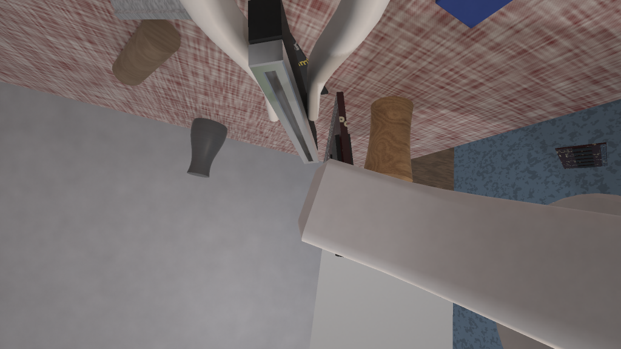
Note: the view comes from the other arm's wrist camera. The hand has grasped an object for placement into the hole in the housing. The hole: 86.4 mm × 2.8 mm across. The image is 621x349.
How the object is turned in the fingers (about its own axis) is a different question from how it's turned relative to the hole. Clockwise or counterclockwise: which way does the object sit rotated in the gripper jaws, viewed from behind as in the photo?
Clockwise
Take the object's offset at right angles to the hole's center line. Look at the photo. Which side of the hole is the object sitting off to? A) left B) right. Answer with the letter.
B
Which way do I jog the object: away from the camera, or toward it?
away
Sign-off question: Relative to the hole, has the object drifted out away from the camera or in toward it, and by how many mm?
In toward the camera, 6.5 mm
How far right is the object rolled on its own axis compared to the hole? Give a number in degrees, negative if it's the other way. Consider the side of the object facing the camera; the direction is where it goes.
+8
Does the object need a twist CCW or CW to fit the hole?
It needs an 8° twist CCW.
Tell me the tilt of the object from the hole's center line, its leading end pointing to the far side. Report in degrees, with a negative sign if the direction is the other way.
0
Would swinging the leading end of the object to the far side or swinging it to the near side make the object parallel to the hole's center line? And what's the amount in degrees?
0°
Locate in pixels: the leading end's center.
[327, 151]
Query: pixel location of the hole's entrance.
[298, 134]
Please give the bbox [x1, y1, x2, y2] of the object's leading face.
[320, 95, 342, 175]
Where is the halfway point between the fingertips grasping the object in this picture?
[323, 211]
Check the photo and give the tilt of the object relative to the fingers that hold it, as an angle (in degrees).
67°
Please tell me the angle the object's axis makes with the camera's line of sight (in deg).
71°
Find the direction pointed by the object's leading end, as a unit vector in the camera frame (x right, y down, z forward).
[-0.06, -0.97, 0.25]
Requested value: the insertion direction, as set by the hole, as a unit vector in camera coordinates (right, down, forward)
[-0.07, -0.97, 0.25]
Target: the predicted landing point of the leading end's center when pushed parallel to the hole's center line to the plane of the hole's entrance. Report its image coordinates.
[324, 126]
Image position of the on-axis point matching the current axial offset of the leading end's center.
[299, 158]
